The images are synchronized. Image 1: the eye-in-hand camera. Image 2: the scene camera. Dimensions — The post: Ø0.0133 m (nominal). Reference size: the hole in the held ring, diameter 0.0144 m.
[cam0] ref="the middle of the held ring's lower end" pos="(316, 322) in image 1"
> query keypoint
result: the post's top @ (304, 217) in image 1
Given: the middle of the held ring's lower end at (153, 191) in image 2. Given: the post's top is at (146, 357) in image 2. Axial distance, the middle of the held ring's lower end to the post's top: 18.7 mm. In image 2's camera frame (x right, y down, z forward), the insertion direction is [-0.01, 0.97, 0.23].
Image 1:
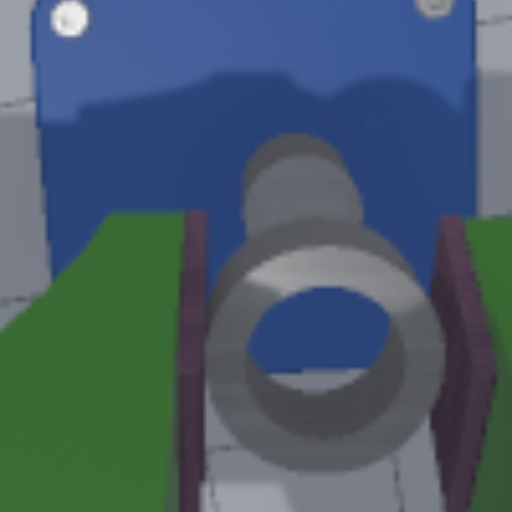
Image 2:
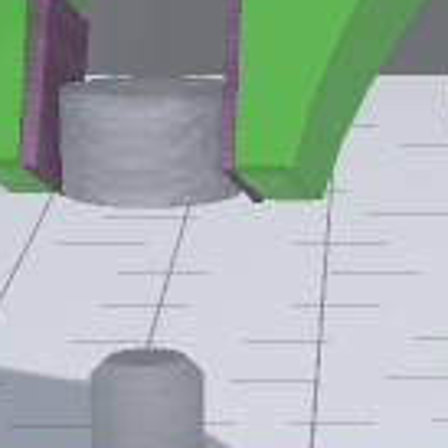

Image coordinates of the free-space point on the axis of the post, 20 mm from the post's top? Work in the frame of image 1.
(317, 263)
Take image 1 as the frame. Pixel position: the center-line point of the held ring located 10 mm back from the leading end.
(323, 355)
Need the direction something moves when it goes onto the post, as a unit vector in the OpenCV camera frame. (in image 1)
[-0.02, -0.29, 0.96]
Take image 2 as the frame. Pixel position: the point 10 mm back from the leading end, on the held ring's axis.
(151, 108)
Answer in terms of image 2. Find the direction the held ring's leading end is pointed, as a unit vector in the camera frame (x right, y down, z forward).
[-0.01, 0.97, 0.23]
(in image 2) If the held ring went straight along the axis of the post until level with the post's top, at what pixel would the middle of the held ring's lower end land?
(157, 345)
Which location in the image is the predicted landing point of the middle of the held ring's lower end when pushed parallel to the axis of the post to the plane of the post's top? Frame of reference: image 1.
(304, 272)
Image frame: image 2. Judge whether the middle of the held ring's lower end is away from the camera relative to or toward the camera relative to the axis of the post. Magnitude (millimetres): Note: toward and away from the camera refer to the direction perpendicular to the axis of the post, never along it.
Away, 6 mm
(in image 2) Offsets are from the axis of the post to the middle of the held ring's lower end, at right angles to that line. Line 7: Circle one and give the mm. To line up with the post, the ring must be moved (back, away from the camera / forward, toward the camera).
Forward, toward the camera, 6 mm
